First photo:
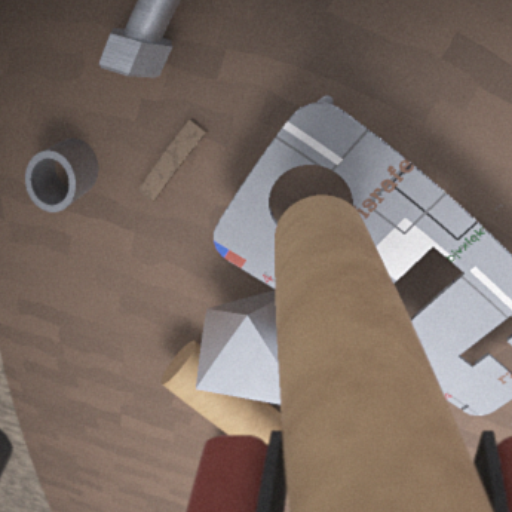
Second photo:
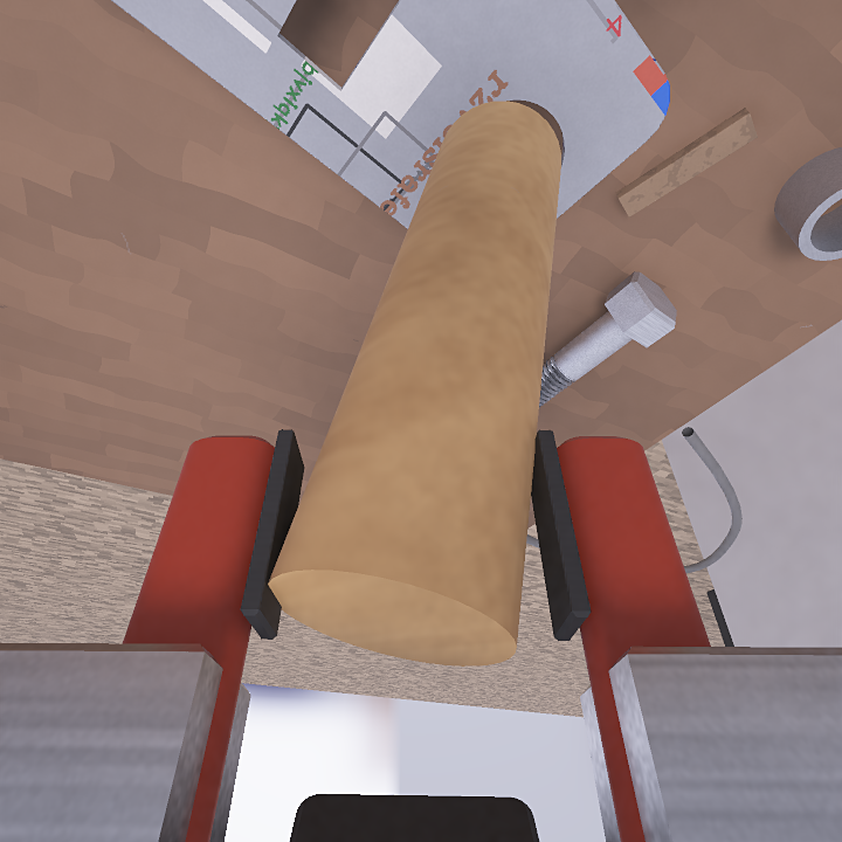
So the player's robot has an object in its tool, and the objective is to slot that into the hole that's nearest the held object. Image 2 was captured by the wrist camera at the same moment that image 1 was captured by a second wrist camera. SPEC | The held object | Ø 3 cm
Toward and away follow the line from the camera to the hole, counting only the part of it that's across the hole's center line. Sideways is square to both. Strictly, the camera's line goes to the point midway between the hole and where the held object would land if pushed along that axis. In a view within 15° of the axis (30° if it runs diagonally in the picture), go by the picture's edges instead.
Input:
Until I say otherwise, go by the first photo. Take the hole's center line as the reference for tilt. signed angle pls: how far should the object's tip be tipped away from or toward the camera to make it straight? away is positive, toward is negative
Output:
-5°
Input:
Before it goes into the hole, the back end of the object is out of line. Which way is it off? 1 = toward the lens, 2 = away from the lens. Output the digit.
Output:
1
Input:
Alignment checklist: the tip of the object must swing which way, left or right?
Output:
right
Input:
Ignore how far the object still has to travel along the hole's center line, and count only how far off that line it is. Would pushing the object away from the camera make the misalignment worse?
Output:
Yes
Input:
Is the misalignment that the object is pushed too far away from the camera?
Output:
Yes
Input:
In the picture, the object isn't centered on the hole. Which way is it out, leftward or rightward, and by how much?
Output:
Rightward, 7.0 mm
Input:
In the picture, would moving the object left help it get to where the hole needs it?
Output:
Yes
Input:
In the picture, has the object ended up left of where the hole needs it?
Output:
No
